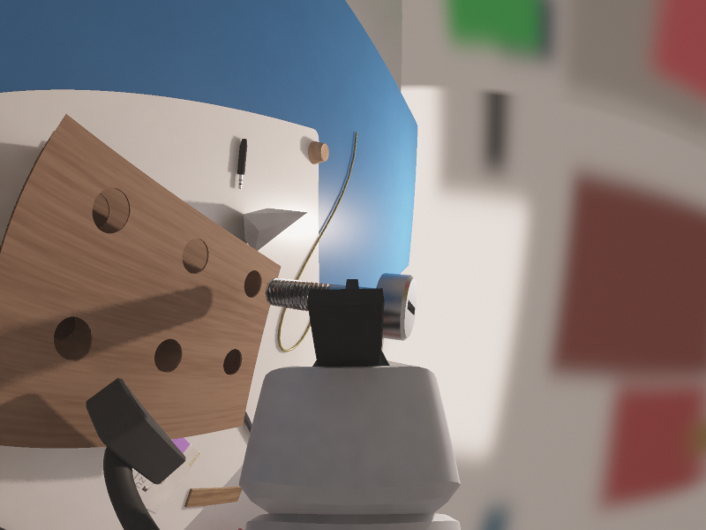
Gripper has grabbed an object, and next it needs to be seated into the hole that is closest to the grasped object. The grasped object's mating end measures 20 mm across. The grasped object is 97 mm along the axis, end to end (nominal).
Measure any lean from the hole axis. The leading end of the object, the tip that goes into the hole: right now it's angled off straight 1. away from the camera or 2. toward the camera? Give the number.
1

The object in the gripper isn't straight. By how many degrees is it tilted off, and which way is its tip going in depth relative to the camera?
3.6°, tip away from the camera

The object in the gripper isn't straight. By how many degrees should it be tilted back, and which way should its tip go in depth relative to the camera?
3.6°, tip toward the camera

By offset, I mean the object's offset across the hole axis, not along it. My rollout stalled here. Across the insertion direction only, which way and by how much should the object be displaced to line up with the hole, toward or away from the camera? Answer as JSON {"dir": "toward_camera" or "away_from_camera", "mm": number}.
{"dir": "away_from_camera", "mm": 2.6}

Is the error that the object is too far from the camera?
No

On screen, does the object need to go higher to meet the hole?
Yes

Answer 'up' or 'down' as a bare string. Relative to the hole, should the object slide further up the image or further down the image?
up

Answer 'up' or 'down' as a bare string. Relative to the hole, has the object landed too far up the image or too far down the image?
down

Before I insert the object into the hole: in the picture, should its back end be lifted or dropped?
Dropped

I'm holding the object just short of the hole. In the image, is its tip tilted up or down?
Down

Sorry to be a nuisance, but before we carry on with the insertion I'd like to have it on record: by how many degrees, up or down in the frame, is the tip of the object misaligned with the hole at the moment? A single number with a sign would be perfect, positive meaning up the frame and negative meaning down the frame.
-3.1°
